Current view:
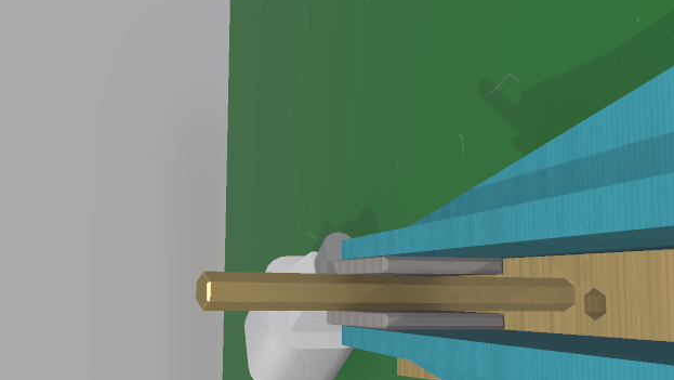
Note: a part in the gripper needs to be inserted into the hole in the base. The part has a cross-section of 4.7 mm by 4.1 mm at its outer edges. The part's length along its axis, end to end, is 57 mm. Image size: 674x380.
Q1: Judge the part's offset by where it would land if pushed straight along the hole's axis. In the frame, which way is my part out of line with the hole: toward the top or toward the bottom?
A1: top
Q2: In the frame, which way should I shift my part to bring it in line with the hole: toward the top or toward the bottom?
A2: bottom
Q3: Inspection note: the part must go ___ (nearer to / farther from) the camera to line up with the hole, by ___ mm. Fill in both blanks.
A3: Farther from, 2.5 mm
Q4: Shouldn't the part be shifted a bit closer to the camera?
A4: No
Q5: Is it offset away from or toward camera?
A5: Toward
